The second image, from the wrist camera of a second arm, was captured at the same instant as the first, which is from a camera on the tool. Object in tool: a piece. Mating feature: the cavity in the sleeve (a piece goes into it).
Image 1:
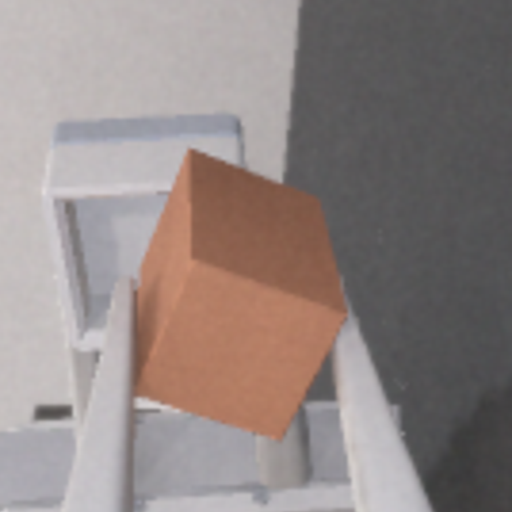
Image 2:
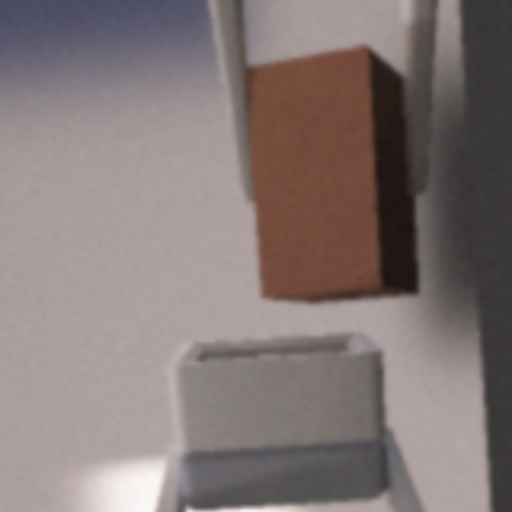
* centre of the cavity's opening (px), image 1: x=154, y=269
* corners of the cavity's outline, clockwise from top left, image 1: x=62, y=205, x=228, y=195, x=237, y=326, x=87, y=336
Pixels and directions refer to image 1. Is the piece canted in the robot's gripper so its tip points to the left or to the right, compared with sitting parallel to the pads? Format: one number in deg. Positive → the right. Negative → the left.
0
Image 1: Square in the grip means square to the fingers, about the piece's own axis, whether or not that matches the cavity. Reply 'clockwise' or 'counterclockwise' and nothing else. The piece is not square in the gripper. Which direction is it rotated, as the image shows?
clockwise
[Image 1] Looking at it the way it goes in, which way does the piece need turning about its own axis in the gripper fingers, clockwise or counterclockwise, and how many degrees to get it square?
26° counterclockwise
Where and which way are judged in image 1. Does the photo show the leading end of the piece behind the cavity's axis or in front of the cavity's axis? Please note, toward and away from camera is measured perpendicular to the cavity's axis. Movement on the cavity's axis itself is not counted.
in front
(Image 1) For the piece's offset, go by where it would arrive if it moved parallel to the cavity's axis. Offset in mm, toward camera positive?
11.6 mm
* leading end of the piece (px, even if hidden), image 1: x=228, y=232
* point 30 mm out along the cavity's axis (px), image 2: x=261, y=158
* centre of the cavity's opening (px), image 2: x=275, y=346
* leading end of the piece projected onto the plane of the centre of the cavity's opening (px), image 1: x=226, y=209
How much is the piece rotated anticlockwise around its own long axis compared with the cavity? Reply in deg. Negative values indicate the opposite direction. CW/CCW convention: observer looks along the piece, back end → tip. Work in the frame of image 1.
-26
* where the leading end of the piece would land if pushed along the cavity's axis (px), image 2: x=345, y=336
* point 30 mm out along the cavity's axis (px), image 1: x=153, y=382
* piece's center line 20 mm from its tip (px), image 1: x=233, y=291
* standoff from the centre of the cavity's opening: 6.9 mm
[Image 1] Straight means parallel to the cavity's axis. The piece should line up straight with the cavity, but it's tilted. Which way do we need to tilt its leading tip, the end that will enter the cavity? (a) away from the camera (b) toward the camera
b
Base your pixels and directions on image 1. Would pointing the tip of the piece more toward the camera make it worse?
No
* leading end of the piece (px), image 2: x=343, y=297
